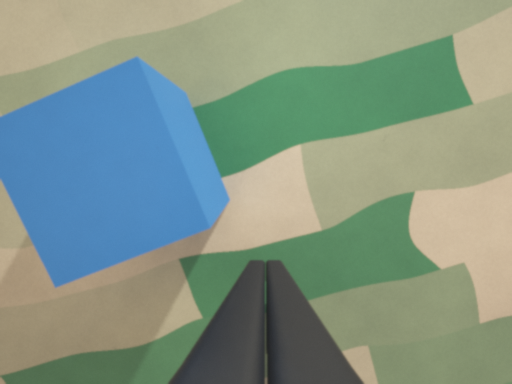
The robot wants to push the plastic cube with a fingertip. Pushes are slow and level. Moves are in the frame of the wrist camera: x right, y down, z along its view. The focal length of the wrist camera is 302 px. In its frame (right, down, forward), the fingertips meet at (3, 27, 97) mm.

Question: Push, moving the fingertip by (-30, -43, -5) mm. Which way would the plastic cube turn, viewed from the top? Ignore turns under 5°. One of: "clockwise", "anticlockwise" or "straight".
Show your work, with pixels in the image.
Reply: The push goes from (265, 275) to (167, 139).
In the image, it goes mostly up.
The center of mass is at (132, 172). Projected to the push's height, it's at (146, 170).
The push's line passes right of the center of mass.
Pushing up, right of the center of mass, turns it counterclockwise.
Answer: anticlockwise

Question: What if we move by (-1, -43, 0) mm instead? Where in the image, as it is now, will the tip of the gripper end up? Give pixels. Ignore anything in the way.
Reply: (263, 141)

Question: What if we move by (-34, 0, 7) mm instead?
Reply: (166, 269)

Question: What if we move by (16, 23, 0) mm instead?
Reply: (315, 348)
